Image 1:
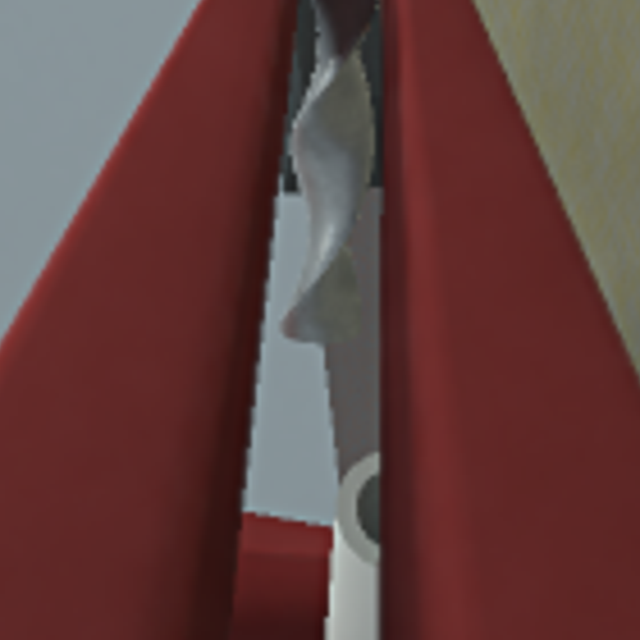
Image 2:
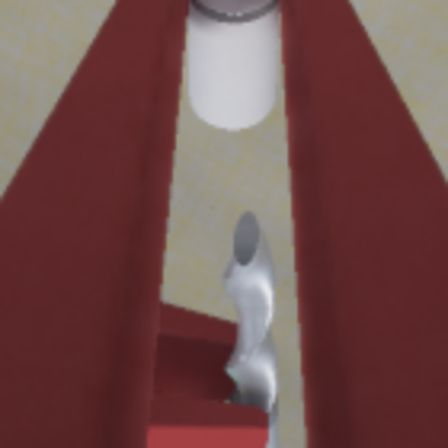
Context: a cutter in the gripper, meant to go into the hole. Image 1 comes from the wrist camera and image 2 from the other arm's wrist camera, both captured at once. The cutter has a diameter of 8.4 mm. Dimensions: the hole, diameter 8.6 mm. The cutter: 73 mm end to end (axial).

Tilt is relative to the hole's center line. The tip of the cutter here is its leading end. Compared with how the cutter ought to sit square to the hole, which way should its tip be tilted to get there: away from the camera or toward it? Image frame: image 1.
Away from the camera

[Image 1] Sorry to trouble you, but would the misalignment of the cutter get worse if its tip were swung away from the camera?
No

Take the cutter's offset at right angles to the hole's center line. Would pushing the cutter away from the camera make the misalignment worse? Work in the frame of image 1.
Yes

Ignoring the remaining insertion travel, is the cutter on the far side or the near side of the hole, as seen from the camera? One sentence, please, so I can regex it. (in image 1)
It is on the far side.

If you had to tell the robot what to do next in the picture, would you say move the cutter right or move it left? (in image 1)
I'd say move it right.

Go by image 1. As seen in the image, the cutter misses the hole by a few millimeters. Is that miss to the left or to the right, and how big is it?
To the left, 9.2 mm
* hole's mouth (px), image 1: (397, 508)
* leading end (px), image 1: (320, 329)
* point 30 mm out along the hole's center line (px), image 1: (418, 262)
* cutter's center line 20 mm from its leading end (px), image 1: (331, 152)
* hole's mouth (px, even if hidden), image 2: (232, 92)
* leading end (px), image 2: (246, 238)
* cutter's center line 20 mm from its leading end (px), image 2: (250, 324)
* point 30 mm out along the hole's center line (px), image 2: (230, 228)
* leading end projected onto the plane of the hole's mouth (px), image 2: (248, 147)
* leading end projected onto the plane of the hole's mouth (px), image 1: (311, 476)

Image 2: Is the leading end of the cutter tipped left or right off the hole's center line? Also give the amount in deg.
3 degrees left

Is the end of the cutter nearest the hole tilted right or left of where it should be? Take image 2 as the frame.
left
